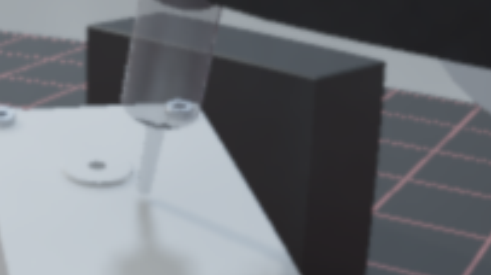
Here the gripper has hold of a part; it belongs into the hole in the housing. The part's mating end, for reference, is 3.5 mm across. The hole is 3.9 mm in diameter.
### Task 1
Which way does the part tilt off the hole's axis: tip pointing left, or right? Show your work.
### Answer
Tip at (143, 189)
30 mm back along its center line: (168, 63)
If it were straight, that would be at (152, 44)
The difference has a component of 16.1 px right
At about 5.66 px/mm, that's 16.1 / 5.66 = 2.8 mm
Its tail end leans asin(2.8 / 30) = 5° that way, so its tip points left
Answer: Left

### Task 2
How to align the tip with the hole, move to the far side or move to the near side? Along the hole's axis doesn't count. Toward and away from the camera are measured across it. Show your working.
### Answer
Tip at (143, 189), hole at (97, 165)
Gap along the axis ≈ 0.5 mm
Pushed straight in, it lands at (143, 191)
Its miss has a component of 23.6 px to the near side
Scale that way ≈ 2.44 px/mm
Offset = 23.6 / 2.44 = 9.7 mm
Answer: Far side

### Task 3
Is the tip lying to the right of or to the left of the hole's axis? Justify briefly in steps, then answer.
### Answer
Tip at (143, 189), hole at (97, 165)
Gap along the axis ≈ 0.5 mm
Pushed straight in, it lands at (143, 191)
Its miss has a component of 47.6 px right
Scale that way ≈ 5.12 px/mm
Offset = 47.6 / 5.12 = 9.3 mm
Answer: Right

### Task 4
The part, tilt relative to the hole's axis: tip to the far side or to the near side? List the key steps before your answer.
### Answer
If it were straight, the part would be seen about 61° from end-on
It's seen about 49° from end-on
Its tail end leans 61 - 49 = 12° to the near side, so its tip points to the far side
Answer: Far side

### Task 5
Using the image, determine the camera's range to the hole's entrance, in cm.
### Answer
22.9 cm
